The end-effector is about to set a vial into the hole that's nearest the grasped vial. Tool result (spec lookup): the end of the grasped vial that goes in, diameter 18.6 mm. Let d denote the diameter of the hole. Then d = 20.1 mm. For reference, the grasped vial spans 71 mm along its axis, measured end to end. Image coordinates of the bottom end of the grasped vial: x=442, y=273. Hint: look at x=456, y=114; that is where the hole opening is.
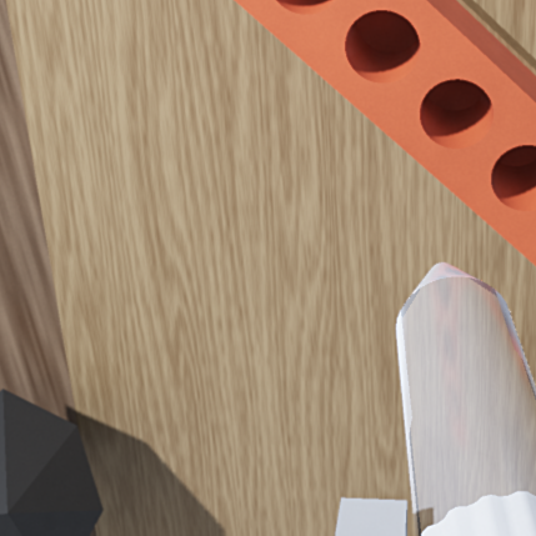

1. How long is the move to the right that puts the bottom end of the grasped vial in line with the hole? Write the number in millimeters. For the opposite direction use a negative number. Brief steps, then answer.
Tip at x=442, y=273, hole at x=456, y=114
Gap along the axis ≈ 73.6 mm
Pushed straight in, it lands at x=442, y=129
Its miss has a component of 14.9 px to the left
Scale that way ≈ 3.69 px/mm
Offset = 14.9 / 3.69 = 4.0 mm
Final answer: 4.0

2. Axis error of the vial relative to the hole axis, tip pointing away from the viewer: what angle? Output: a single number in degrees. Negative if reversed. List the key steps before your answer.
If it were straight, the vial would be seen about 31° from end-on
It's seen about 31° from end-on
Its back end leans 31 - 31 = 0°
Final answer: 0

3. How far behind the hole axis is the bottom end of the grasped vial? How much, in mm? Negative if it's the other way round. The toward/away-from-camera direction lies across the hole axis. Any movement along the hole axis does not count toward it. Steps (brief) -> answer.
Tip at x=442, y=273, hole at x=456, y=114
Gap along the axis ≈ 73.6 mm
Pushed straight in, it lands at x=442, y=129
Its miss has a component of 15.1 px away from the viewer
Scale that way ≈ 3.46 px/mm
Offset = 15.1 / 3.46 = 4.4 mm
Final answer: 4.4

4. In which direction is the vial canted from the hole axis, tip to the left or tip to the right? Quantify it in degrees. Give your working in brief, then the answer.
Tip at x=442, y=273
50 mm back along its center line: x=489, y=491
If it were straight, that would be at x=443, y=497
The difference has a component of 46.5 px to the right
At about 8.39 px/mm, that's 46.5 / 8.39 = 5.5 mm
Its back end leans asin(5.5 / 50) = 6° that way, so its tip points to the left
Final answer: Left, 6°
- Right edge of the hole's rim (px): x=493, y=113
